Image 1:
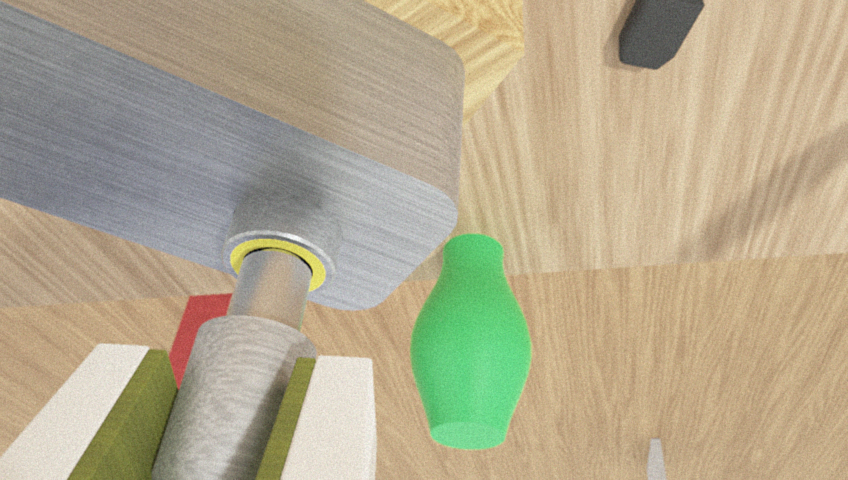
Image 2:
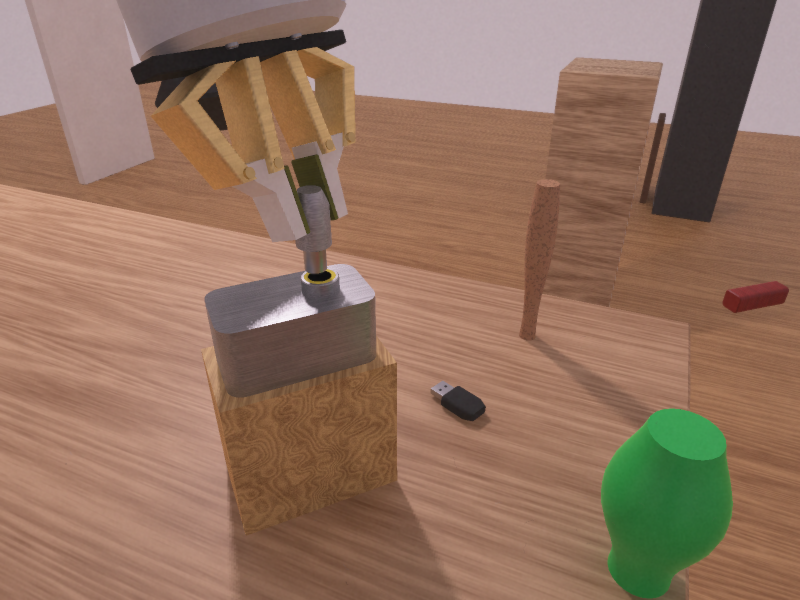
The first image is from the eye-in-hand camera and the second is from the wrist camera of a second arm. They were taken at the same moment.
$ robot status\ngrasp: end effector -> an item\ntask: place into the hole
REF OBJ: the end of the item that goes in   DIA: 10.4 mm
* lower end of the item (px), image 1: (279, 263)
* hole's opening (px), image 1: (278, 268)
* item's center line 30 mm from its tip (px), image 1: (227, 462)
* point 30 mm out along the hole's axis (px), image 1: (228, 461)
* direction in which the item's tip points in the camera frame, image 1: [0.07, -0.79, 0.61]
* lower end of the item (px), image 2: (316, 271)
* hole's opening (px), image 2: (319, 276)
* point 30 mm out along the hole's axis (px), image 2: (314, 215)
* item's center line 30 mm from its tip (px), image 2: (311, 210)
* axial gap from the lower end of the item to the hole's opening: 1.1 mm
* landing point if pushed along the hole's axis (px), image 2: (316, 273)
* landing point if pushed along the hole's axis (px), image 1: (280, 257)

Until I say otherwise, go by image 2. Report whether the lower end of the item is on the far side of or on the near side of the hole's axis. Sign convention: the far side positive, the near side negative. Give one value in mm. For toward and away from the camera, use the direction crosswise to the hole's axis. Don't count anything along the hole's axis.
2.8

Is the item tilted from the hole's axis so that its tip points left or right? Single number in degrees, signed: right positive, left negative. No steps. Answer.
0
